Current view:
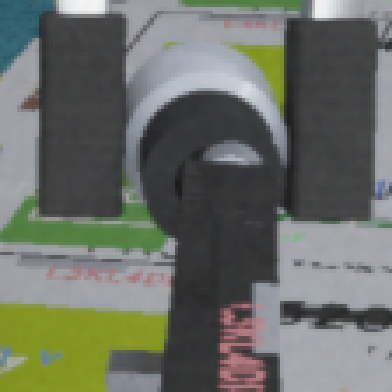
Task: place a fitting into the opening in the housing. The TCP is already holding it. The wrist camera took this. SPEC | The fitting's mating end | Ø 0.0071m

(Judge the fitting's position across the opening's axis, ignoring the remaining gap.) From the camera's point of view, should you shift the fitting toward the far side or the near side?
The far side
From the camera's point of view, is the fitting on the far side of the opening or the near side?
The near side
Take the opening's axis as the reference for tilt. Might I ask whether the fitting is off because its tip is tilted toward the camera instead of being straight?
No
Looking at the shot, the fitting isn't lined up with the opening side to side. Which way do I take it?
Left
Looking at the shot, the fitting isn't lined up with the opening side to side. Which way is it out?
Right
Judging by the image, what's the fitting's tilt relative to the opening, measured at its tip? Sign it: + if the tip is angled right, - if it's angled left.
6°
